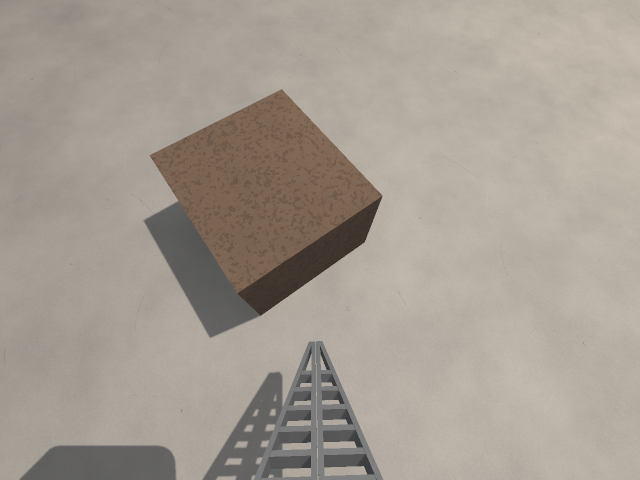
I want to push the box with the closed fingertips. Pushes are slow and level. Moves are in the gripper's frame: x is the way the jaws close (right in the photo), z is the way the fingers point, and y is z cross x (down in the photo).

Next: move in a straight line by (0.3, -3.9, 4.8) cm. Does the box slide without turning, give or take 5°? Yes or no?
No
